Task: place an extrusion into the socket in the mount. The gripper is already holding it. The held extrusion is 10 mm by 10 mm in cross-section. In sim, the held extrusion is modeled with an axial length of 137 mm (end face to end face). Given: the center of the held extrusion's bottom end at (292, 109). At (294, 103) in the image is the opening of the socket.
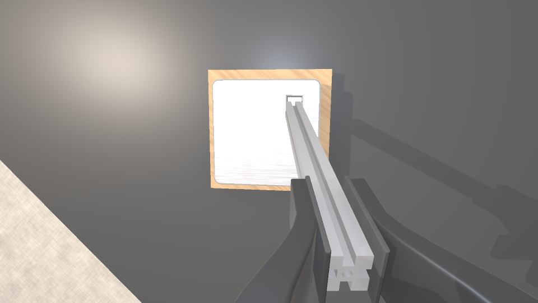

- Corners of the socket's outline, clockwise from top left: (286, 96), (302, 96), (301, 111), (286, 111)
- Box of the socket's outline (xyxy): [286, 96, 302, 111]
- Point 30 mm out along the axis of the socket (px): (293, 102)
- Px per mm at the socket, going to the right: 1.4

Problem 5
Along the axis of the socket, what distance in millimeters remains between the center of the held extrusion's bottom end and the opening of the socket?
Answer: Hard to tell from nearly end-on: about 10 to 32 mm. A look from the side would settle it.
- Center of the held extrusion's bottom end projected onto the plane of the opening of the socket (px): (293, 109)

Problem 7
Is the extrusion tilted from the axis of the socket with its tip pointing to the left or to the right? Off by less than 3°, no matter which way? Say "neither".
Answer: Left

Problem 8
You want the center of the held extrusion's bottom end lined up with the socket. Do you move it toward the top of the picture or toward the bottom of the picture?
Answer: Up

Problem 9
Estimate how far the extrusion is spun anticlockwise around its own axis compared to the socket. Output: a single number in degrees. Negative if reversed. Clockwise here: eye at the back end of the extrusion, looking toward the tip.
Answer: 0

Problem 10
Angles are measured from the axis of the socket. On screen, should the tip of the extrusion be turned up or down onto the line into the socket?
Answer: down

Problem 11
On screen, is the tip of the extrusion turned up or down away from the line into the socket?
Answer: up
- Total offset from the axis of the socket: 4 mm
